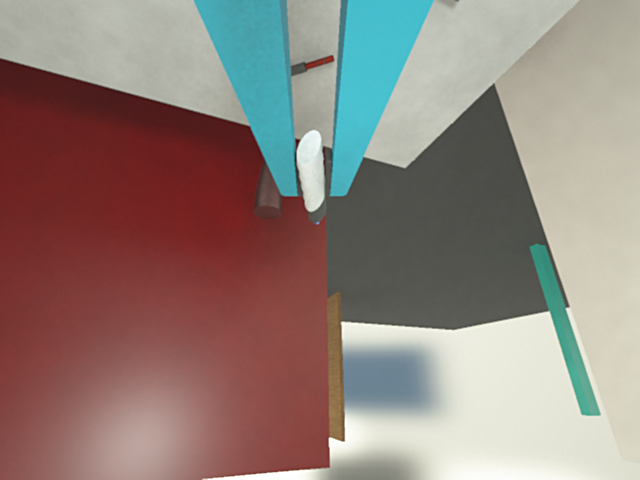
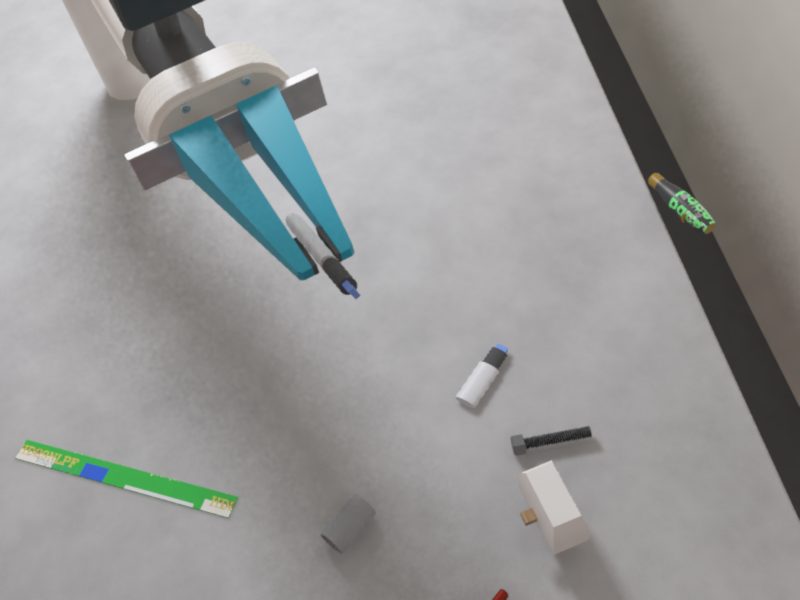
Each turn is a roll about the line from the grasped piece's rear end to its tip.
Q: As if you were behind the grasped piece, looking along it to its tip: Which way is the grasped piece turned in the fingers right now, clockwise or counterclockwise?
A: Clockwise
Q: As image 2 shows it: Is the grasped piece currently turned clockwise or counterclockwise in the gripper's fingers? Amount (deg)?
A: 17° counterclockwise
